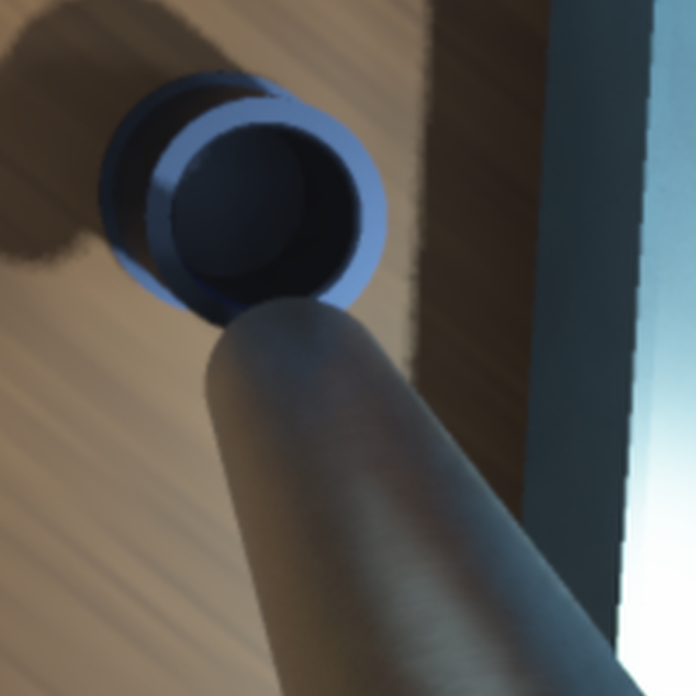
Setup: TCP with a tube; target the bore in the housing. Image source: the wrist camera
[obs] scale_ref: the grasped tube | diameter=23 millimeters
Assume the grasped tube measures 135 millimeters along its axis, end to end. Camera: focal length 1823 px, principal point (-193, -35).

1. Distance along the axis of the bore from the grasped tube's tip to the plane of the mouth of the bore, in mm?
16 mm
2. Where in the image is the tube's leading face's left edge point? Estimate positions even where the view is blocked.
(204, 385)
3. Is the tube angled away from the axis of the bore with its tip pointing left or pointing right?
right
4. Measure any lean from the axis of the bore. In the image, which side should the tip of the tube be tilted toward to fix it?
Left
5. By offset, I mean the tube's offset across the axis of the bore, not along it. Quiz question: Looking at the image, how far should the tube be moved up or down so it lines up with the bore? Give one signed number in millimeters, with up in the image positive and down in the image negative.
+19 mm
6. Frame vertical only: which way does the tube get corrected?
Toward the top
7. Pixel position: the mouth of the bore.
(266, 217)
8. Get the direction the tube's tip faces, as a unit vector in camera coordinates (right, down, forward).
[0.16, 0.00, 0.99]
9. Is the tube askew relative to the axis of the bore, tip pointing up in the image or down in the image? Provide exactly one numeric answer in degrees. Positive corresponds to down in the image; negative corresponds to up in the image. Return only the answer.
0
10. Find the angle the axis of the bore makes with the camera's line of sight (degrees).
16
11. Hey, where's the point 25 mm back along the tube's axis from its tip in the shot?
(322, 439)
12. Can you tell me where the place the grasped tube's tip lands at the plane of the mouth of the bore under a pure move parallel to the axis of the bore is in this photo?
(265, 361)
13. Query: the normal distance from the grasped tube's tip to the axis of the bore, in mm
19
